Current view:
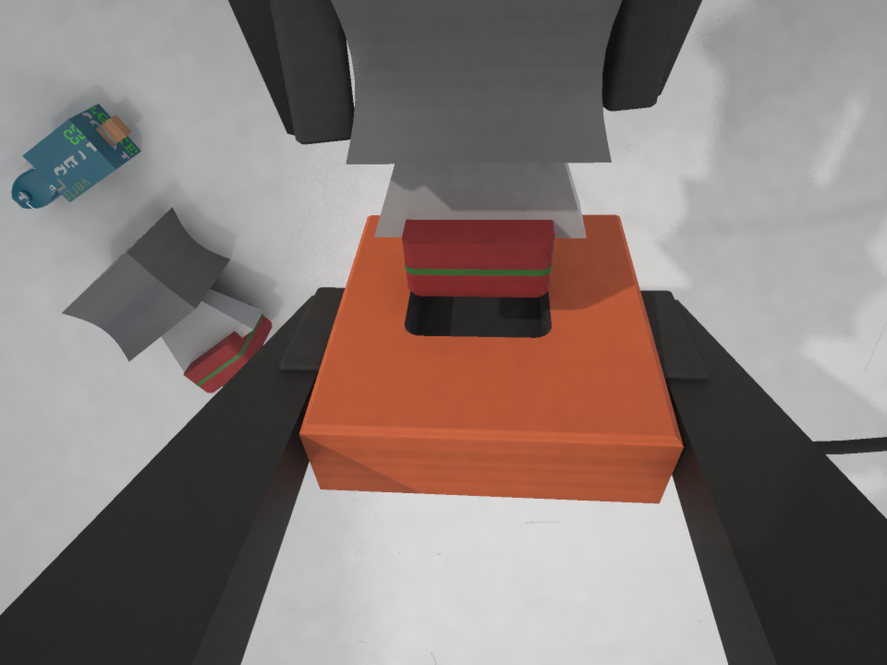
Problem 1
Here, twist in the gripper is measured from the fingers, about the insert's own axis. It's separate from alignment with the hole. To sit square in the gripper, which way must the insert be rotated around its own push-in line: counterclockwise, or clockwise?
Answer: It must be rotated counterclockwise, by 18 degrees.
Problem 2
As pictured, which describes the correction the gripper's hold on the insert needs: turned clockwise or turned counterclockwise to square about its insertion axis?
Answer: It needs to be turned counterclockwise.
